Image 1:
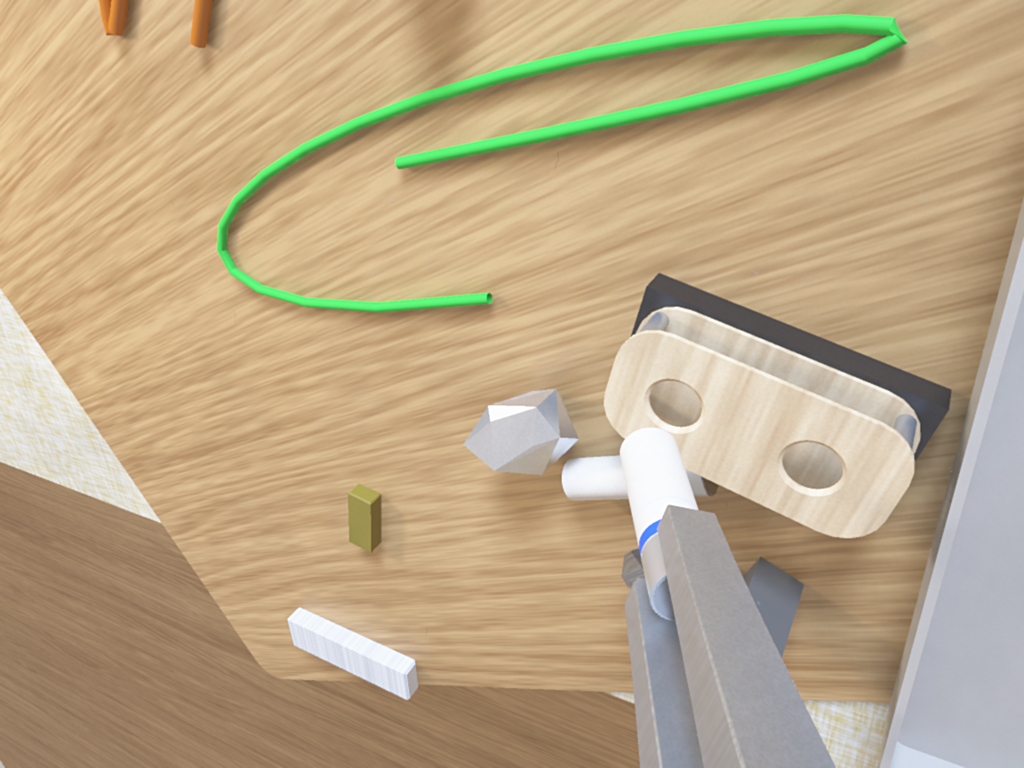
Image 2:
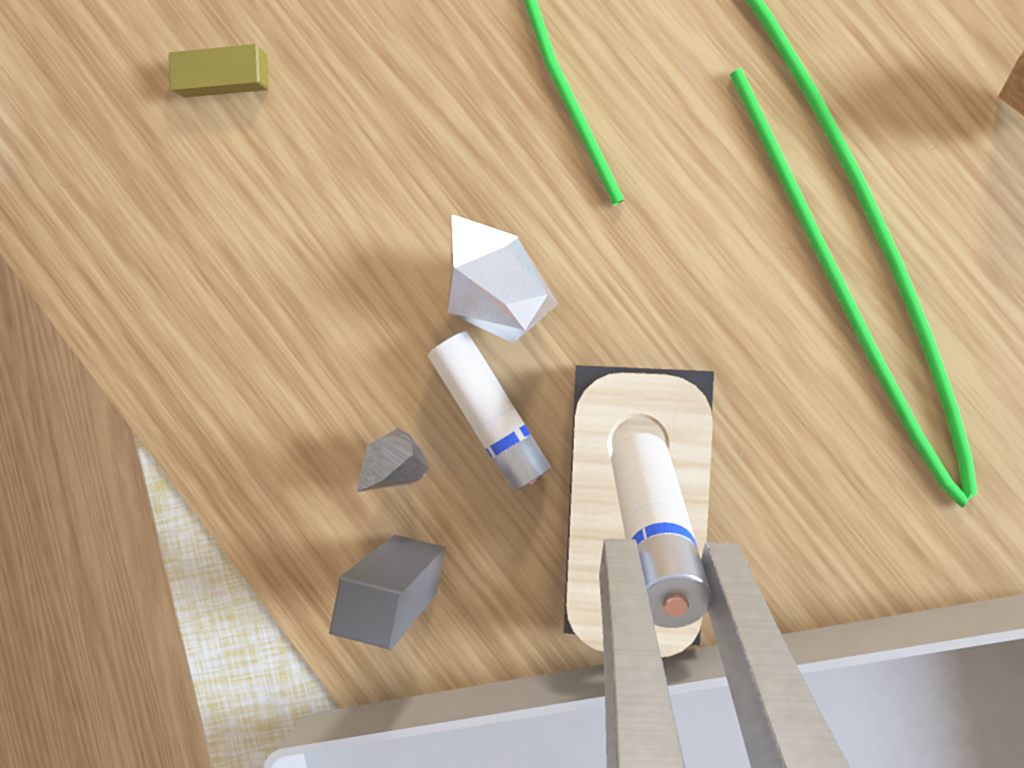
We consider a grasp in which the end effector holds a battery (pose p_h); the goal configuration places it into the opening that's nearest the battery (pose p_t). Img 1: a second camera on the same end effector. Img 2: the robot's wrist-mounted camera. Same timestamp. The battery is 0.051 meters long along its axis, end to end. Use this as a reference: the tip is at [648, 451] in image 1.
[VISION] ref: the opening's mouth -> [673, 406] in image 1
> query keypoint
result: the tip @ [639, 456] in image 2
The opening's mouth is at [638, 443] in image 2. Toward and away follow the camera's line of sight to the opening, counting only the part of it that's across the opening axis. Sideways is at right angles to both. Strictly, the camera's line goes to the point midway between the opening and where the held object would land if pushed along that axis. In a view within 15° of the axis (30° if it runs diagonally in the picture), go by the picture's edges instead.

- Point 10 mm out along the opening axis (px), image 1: [661, 425]
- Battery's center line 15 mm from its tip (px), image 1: [658, 487]
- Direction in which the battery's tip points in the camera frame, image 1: [0.00, -0.49, 0.87]
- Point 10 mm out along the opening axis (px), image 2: [639, 447]
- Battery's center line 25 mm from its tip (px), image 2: [655, 520]
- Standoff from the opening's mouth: 22 mm
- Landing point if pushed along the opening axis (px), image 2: [637, 446]
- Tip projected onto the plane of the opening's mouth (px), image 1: [676, 408]

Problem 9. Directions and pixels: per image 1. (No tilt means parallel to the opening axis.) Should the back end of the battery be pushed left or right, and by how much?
Left, 25.0°

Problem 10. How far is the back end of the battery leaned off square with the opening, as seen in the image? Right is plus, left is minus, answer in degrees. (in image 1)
25.0°

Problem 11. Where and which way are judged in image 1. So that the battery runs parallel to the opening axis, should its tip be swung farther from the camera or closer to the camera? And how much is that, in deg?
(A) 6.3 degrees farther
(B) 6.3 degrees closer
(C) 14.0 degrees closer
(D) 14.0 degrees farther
C

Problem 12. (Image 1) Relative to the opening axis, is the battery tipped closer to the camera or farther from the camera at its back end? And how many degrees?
14.0 degrees closer

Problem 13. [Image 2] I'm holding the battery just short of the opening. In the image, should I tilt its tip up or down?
Down

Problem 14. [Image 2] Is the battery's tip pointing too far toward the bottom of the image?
No
